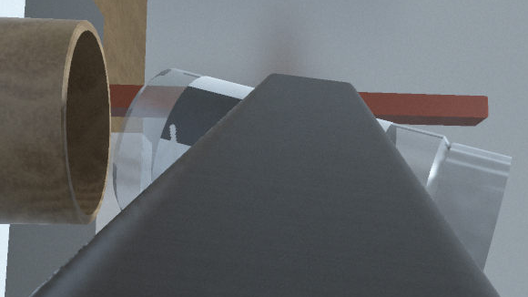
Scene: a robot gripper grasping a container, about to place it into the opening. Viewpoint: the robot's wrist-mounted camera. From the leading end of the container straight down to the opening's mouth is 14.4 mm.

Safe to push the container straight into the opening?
Not yet. Tilt the container's tail end 13° up in the image and 17° farther from the camera, pivoting on its leading end. Shift the container 4 mm up in the image and 7 mm farther from the camera. Then slide it straight in.

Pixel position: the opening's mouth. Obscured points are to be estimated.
(90, 123)

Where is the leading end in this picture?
(150, 145)

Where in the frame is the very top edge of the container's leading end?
(165, 75)

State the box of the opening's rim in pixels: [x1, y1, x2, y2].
[66, 30, 109, 214]

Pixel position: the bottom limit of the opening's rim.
(90, 214)

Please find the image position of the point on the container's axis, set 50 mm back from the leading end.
(369, 204)

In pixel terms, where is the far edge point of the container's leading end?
(178, 149)

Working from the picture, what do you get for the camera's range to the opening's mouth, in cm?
18.1 cm

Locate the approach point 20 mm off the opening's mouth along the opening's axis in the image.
(180, 126)

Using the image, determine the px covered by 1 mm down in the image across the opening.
4.4

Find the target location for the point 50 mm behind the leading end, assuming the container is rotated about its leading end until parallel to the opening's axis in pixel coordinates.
(376, 150)

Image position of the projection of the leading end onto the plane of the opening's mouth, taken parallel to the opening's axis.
(82, 143)

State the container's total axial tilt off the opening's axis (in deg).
21°
